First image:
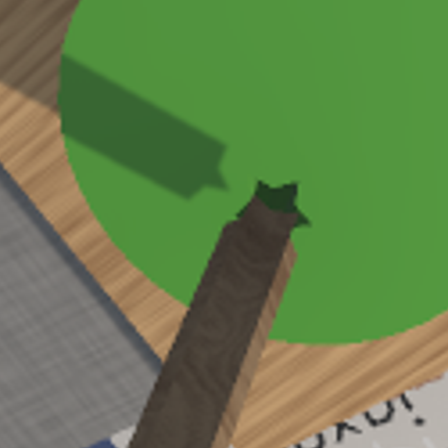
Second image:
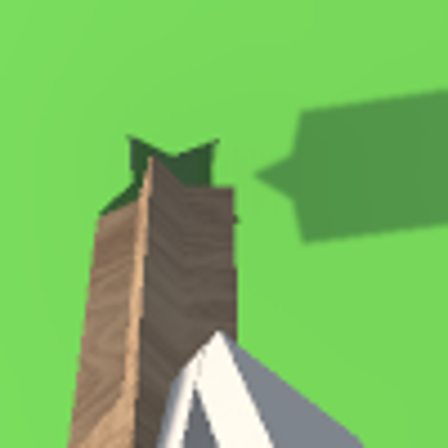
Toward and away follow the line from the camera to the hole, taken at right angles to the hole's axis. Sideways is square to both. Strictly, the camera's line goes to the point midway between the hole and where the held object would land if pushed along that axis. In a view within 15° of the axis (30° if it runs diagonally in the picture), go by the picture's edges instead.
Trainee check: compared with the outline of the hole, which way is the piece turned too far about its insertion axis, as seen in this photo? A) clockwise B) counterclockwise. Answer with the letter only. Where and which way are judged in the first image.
A
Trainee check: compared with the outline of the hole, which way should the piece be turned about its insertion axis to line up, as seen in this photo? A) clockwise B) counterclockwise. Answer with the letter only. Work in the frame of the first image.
B
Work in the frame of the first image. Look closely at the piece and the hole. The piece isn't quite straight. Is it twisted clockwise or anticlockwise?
clockwise
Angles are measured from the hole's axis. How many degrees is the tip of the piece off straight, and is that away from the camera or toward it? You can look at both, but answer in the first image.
2.5°, toward the camera
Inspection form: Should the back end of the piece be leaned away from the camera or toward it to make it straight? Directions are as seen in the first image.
The back end should be leaned 2.5° toward the camera.
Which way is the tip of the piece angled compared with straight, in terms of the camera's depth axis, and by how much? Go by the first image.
Toward the camera, 2.5°
